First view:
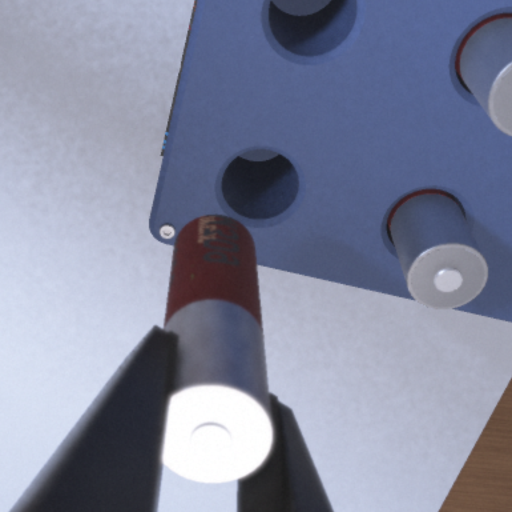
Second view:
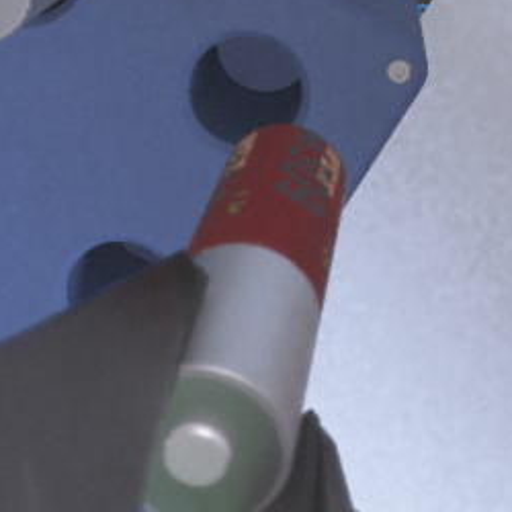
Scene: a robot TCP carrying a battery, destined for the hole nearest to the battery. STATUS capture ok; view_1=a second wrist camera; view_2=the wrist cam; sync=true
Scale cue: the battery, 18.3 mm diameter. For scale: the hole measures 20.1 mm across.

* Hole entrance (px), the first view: [260, 188]
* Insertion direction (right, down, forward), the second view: [-0.01, -0.20, 0.98]
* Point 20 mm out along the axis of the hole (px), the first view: [261, 225]
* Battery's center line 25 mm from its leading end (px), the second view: [260, 258]
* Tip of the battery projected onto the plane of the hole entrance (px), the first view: [219, 184]
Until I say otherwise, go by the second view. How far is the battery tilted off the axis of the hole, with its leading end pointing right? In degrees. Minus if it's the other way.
+2
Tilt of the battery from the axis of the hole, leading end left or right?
Right
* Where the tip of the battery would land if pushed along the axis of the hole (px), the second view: [300, 116]
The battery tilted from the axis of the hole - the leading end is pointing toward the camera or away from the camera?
Toward
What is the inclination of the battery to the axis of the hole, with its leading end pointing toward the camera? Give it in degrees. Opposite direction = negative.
+5
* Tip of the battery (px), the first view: [214, 251]
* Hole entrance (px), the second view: [244, 94]
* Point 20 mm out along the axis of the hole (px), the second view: [230, 126]
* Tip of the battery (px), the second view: [285, 180]
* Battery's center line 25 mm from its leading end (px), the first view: [213, 306]
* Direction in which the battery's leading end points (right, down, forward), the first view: [0.07, -0.46, 0.89]
